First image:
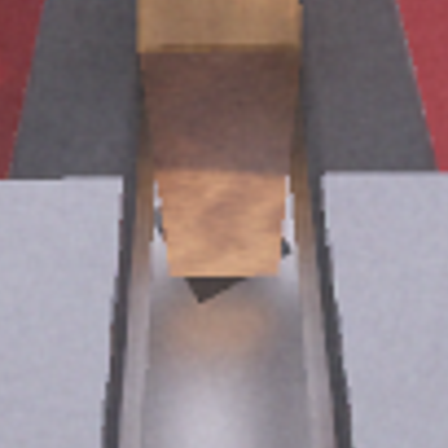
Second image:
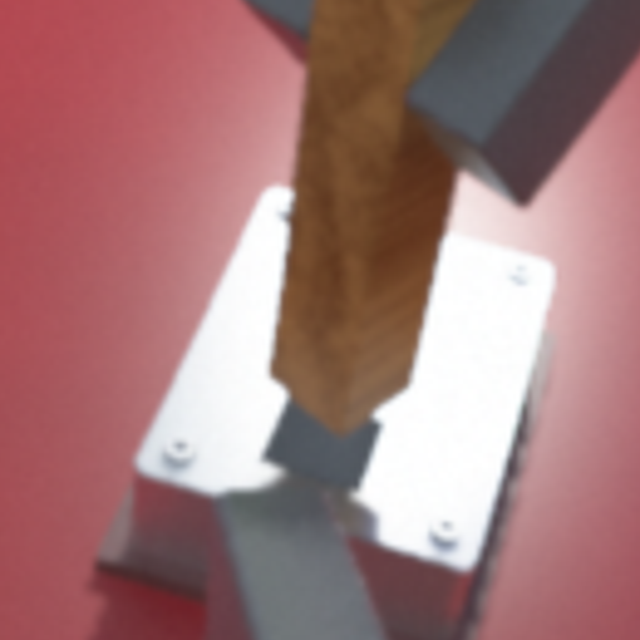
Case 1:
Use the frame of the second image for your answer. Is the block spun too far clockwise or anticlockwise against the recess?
clockwise
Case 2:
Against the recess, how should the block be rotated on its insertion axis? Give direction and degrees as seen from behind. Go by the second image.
Anticlockwise 29°
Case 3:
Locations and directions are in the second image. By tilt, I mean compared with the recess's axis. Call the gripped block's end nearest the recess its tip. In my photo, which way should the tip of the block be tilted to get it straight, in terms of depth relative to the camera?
Toward the camera
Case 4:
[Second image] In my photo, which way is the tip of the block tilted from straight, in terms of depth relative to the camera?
Away from the camera
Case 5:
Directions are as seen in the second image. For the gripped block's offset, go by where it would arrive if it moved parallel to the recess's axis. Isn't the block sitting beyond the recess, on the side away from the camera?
Yes
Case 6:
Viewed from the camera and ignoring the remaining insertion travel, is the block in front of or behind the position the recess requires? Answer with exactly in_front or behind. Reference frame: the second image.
behind
